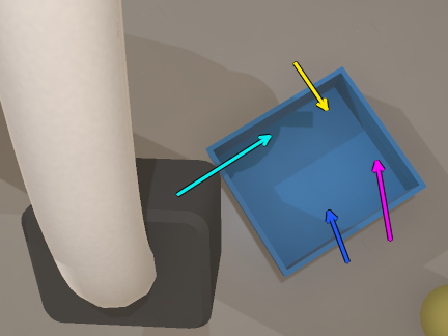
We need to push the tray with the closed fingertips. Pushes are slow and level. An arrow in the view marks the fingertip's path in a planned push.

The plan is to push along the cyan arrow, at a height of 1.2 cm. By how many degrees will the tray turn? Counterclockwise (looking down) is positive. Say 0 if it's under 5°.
-27

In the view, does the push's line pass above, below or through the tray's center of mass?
Above it

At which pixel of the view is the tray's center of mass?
[311, 172]

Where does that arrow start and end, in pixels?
From [178, 194] to [269, 136]
